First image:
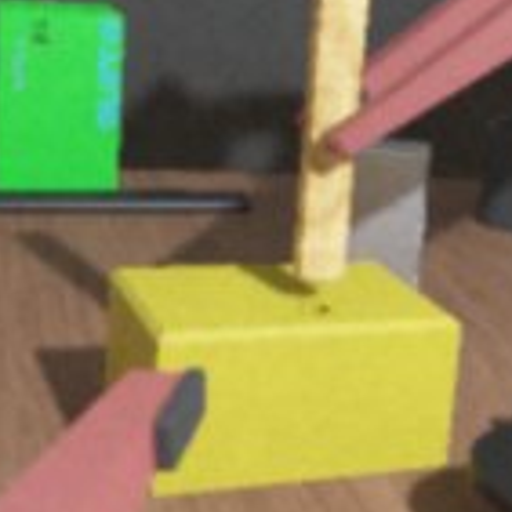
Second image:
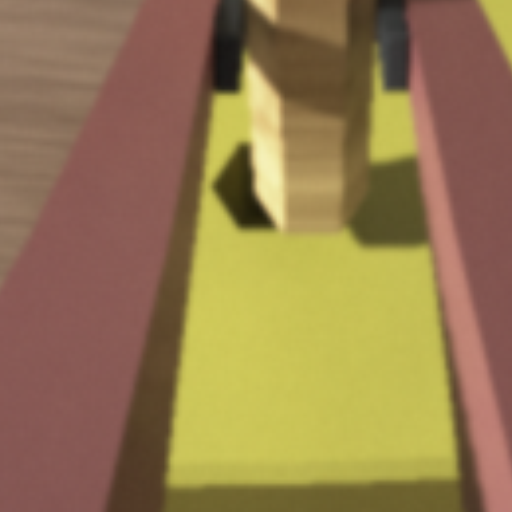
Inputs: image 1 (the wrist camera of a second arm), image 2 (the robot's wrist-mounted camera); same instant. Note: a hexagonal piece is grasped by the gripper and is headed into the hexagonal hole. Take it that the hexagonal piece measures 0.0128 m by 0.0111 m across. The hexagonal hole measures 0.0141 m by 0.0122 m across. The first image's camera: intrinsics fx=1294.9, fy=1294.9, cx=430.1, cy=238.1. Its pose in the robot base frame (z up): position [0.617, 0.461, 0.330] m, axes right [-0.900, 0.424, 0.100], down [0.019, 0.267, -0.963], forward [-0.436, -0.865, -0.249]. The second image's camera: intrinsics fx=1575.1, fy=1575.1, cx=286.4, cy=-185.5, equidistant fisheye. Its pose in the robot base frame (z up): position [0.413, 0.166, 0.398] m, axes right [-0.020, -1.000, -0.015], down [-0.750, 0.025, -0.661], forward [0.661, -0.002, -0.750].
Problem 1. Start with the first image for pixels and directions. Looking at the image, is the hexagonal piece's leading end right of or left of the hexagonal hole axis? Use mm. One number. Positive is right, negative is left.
2.6
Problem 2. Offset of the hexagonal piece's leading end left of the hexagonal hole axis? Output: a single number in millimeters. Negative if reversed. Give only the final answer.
-2.6
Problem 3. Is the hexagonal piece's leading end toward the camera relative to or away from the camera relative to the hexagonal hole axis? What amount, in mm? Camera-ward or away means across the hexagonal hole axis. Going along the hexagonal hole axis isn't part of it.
6.6 mm away
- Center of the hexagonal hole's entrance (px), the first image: (304, 307)
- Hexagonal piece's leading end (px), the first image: (317, 276)
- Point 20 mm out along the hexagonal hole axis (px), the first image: (310, 231)
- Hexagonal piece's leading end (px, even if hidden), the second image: (312, 194)
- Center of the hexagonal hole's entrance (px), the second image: (268, 185)
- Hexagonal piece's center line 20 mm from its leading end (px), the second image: (311, 107)
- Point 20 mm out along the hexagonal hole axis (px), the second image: (263, 100)
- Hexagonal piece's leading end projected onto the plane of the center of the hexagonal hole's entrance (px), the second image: (312, 220)
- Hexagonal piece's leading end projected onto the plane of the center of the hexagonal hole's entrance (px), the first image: (315, 300)
